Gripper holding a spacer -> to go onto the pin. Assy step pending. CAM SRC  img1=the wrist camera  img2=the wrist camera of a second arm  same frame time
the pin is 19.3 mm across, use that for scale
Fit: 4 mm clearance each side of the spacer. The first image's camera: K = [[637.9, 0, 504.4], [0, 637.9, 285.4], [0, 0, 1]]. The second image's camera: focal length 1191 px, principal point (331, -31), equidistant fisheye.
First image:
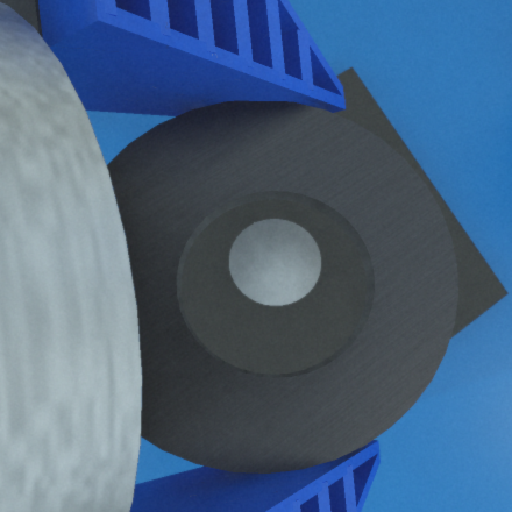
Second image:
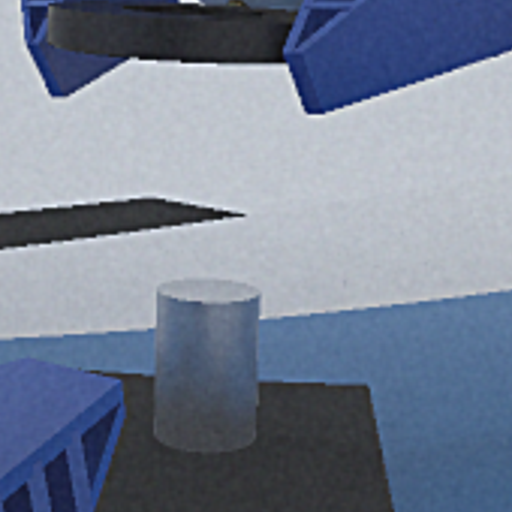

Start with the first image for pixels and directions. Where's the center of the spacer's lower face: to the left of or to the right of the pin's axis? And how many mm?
right, 0.1 mm

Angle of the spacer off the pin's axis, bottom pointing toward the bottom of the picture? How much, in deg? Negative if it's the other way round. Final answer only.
2

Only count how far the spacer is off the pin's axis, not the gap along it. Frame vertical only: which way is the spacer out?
Toward the bottom

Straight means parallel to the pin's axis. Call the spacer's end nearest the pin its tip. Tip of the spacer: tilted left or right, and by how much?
Left by 2°
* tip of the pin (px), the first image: (276, 262)
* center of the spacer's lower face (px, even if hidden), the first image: (278, 286)
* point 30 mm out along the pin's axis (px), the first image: (277, 254)
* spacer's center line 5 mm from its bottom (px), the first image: (280, 284)
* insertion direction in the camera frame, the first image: [-0.34, 0.01, 0.94]
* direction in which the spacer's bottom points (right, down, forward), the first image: [-0.38, 0.05, 0.92]
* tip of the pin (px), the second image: (208, 290)
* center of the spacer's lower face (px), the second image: (192, 48)
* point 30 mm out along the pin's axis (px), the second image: (213, 130)
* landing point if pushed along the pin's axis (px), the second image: (184, 284)
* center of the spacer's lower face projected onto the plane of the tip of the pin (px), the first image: (276, 288)

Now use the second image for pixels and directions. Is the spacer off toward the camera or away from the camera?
away from the camera

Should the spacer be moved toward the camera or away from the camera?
toward the camera
